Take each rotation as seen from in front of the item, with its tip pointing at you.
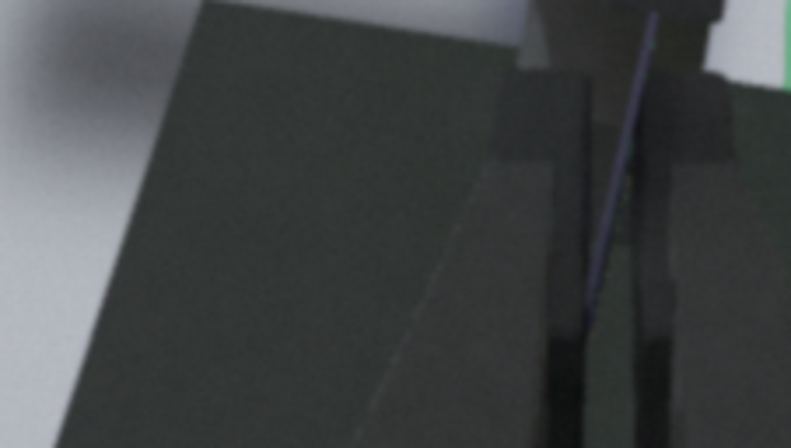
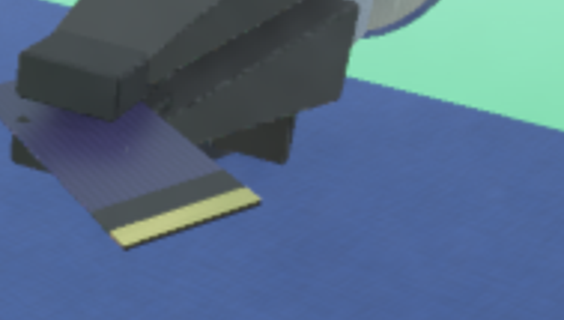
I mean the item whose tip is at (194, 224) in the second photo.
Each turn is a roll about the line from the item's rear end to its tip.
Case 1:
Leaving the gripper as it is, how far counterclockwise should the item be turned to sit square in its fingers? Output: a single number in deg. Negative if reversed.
-12.7

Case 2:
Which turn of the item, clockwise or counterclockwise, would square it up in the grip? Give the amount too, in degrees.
12.7 degrees clockwise

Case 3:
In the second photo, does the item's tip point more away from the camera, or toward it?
toward
